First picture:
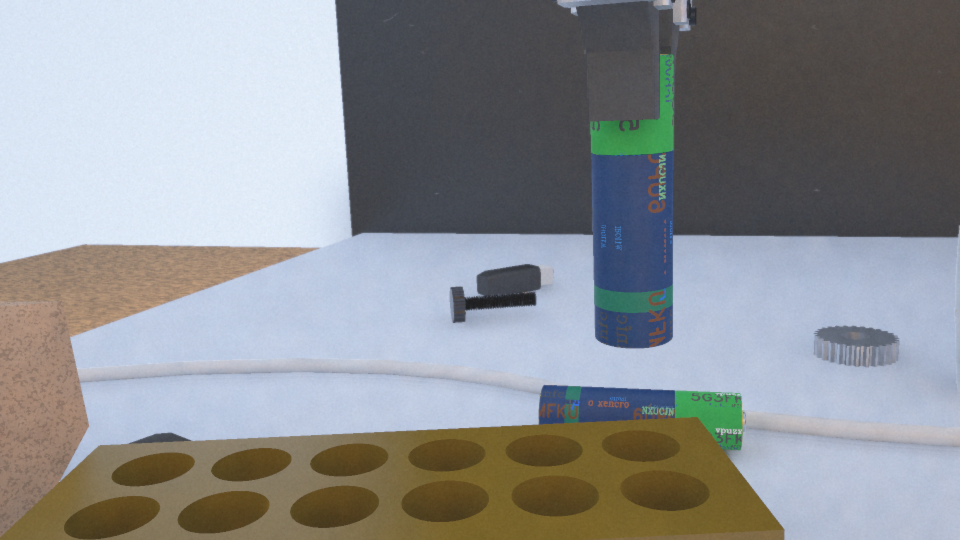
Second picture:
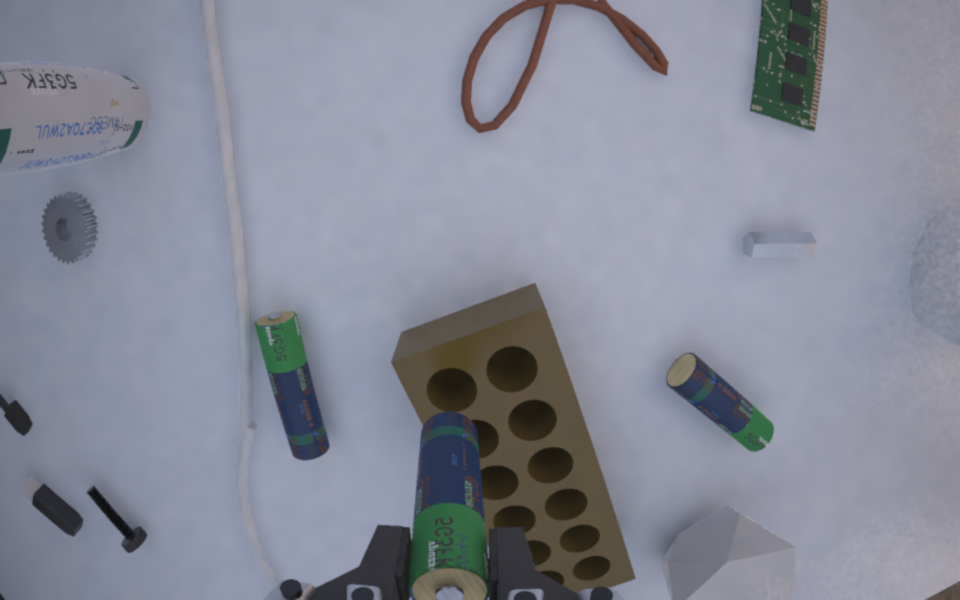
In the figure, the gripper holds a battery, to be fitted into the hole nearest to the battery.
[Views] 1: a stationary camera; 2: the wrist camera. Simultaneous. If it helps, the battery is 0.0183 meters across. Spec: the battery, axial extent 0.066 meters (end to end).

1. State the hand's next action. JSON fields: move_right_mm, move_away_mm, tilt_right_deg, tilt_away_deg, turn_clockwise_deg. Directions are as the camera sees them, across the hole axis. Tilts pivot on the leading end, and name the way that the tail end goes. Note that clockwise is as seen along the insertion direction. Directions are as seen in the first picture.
{"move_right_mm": 1.6, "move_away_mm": -0.2, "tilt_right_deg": 0, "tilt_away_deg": 2, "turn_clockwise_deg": 0}
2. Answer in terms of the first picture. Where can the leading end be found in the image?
(633,337)
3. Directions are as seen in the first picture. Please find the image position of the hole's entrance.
(640,445)
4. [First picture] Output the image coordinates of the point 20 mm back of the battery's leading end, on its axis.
(632,255)
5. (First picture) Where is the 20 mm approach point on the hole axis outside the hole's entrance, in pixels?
(640,367)
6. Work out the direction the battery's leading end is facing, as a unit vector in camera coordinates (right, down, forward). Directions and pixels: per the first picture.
[0.05, 0.97, 0.23]
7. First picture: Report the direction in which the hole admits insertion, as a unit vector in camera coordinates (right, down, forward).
[0.04, 0.98, 0.19]
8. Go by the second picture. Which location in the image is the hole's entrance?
(451,390)
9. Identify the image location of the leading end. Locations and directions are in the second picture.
(449,434)
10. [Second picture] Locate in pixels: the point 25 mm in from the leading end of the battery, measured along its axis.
(449,482)
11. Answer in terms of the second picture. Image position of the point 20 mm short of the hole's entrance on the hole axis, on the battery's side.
(449,419)
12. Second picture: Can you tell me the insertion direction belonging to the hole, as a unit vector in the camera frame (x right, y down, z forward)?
[-0.01, -0.32, 0.95]
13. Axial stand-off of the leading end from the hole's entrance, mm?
27.3 mm
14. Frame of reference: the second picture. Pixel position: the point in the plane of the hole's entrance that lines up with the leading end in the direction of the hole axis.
(452,394)
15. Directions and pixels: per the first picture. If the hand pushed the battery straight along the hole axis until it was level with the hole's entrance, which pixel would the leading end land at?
(634,444)
